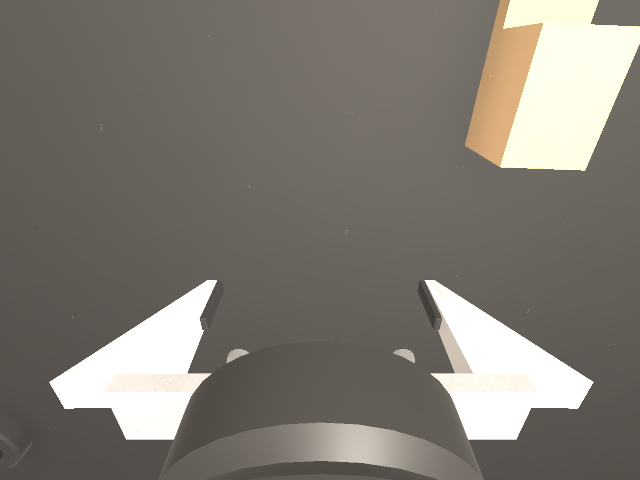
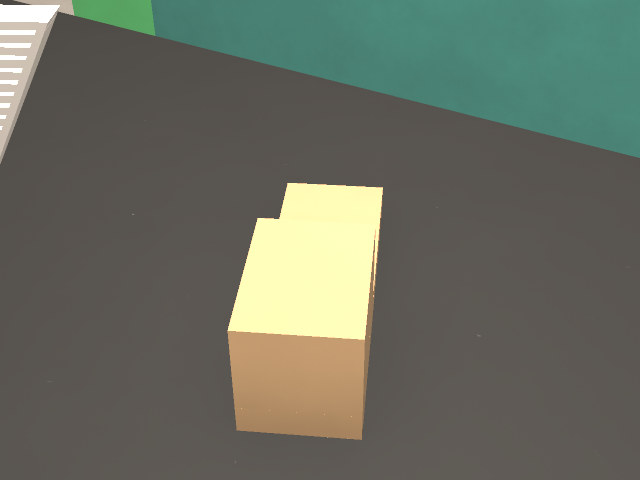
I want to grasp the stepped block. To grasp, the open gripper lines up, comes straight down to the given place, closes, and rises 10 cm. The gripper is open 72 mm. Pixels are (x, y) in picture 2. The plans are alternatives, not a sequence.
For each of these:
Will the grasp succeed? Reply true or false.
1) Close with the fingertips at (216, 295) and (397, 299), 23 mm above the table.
true
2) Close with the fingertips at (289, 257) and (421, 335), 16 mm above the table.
false
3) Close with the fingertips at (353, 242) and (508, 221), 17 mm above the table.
false
